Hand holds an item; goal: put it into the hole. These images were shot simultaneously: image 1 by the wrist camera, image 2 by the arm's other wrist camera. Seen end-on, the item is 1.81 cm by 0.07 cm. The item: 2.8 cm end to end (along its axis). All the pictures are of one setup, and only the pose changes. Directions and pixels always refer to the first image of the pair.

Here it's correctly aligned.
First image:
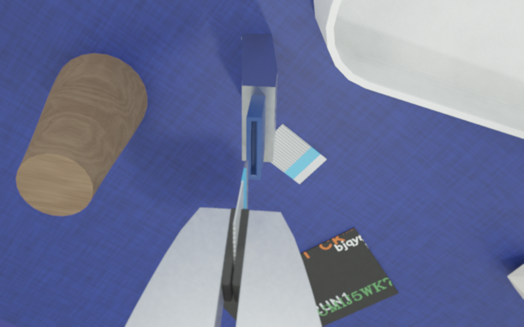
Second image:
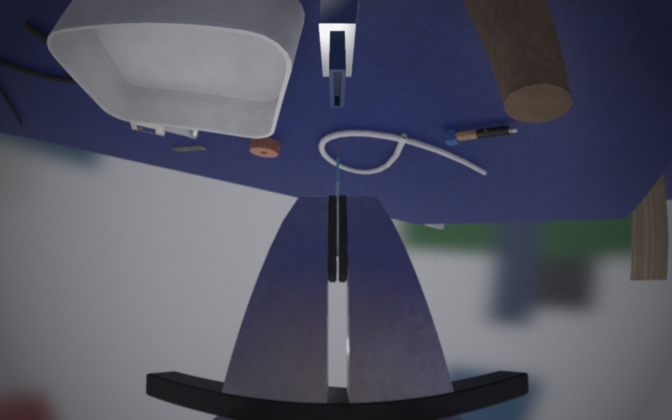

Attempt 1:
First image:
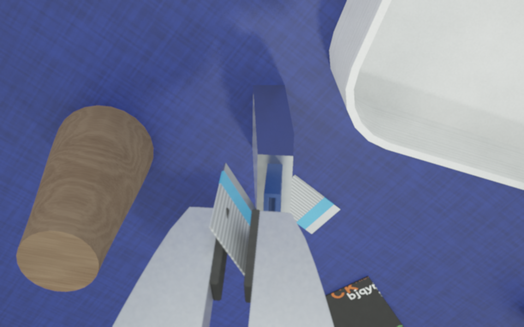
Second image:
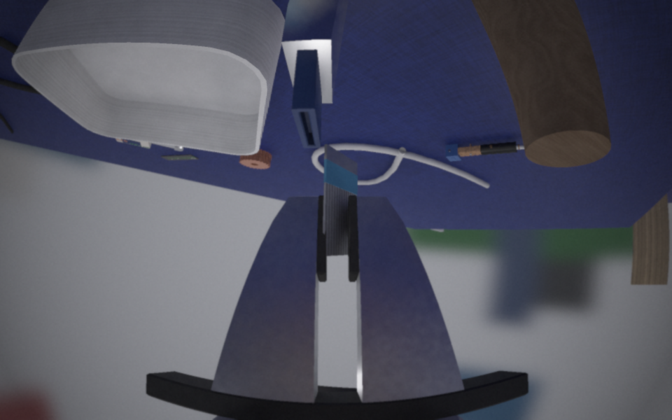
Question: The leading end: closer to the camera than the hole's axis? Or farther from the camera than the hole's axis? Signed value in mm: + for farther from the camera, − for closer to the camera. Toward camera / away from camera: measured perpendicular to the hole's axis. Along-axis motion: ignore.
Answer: -12
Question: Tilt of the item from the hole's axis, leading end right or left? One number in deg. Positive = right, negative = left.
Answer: -1
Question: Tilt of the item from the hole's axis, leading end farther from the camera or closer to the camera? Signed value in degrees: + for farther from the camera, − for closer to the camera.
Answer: 0
